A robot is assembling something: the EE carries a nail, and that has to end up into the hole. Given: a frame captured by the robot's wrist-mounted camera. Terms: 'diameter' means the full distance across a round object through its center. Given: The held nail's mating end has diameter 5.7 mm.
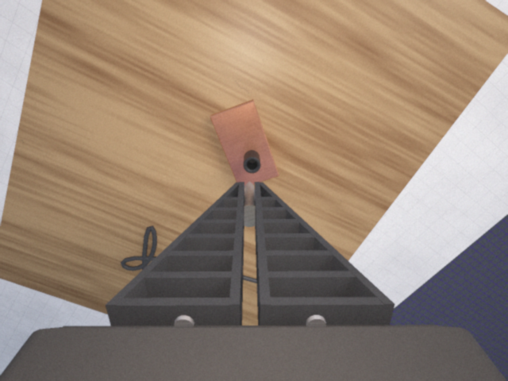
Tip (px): [249, 181]
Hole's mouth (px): [252, 165]
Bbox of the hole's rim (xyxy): [246, 160, 257, 170]
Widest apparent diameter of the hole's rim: 11 px
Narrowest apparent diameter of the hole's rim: 10 px
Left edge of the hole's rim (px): [246, 165]
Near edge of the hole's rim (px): [251, 160]
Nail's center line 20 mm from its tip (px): [249, 195]
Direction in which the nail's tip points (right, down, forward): [0.00, -0.43, 0.90]
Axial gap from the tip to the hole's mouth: 23 mm
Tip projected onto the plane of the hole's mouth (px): [249, 168]
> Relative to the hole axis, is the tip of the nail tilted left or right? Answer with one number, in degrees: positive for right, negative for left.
0
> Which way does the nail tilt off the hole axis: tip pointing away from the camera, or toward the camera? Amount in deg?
0°
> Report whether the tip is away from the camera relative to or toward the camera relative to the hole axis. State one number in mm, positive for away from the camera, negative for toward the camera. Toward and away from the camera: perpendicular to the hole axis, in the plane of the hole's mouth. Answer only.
2
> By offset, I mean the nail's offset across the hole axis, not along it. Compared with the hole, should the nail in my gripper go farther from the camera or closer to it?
It should go closer to the camera.
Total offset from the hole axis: 3 mm
